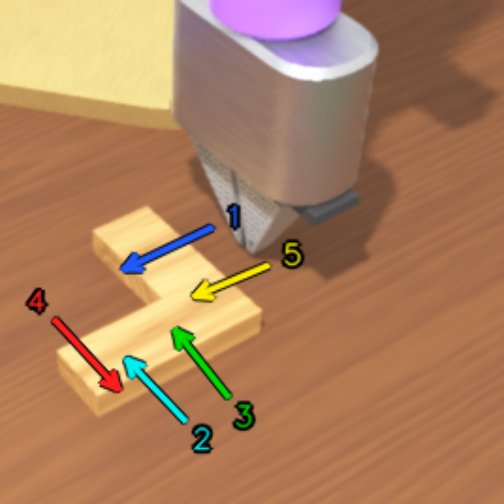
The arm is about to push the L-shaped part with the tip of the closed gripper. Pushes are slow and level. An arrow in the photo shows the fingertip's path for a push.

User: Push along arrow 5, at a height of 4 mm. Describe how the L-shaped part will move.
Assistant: It slides along with almost no turn.
